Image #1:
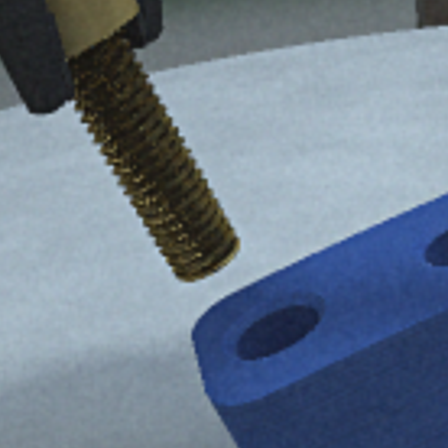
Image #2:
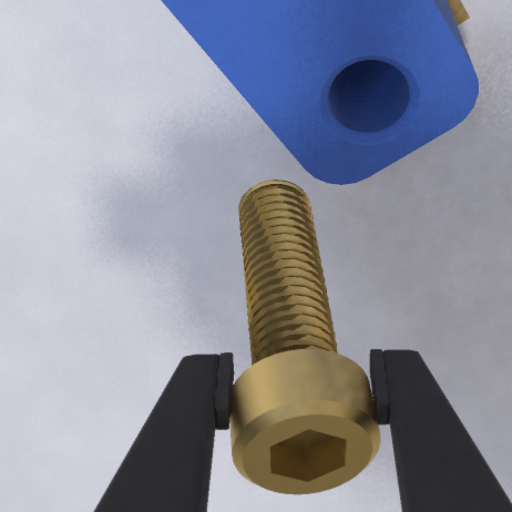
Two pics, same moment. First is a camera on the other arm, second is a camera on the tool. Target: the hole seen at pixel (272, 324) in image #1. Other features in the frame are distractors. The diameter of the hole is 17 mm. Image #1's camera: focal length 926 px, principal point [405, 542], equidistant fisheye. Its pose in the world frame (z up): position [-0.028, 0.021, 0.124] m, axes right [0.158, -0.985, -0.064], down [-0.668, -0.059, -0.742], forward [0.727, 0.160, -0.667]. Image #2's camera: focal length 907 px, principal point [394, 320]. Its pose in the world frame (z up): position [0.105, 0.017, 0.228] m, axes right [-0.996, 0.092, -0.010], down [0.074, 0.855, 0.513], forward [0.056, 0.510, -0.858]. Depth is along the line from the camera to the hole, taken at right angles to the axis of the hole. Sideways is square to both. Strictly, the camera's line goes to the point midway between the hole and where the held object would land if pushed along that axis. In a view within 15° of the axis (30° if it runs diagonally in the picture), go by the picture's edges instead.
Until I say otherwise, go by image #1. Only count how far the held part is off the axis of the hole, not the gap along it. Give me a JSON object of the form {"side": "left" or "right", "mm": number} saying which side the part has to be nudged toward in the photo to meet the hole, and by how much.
{"side": "right", "mm": 5.4}
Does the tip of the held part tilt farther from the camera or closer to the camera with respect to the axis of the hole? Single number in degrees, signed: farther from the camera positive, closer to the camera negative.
1
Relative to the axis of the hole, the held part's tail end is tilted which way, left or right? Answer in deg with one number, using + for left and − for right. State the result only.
2
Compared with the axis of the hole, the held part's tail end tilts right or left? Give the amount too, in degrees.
left, 2 degrees
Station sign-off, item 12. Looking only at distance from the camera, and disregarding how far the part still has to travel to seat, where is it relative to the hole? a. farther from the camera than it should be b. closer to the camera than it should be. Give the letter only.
a
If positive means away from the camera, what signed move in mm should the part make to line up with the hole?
-29.9 mm
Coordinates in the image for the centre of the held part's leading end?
[208, 260]
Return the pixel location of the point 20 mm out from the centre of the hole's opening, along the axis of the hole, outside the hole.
[228, 235]
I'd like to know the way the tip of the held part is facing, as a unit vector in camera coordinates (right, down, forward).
[0.34, 0.61, 0.71]
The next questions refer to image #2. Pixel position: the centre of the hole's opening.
[370, 102]
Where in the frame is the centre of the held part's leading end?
[274, 207]
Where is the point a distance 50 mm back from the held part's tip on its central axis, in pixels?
[297, 379]
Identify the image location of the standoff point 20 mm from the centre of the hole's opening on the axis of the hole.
[382, 156]
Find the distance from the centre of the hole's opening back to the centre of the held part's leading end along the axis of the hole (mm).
5.0 mm
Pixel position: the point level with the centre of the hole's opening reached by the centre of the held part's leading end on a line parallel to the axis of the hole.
[273, 194]
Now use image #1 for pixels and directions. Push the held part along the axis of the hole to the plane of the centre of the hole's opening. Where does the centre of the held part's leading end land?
[218, 279]
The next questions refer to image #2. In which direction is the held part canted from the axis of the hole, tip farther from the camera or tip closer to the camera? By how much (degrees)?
closer, 1 degree
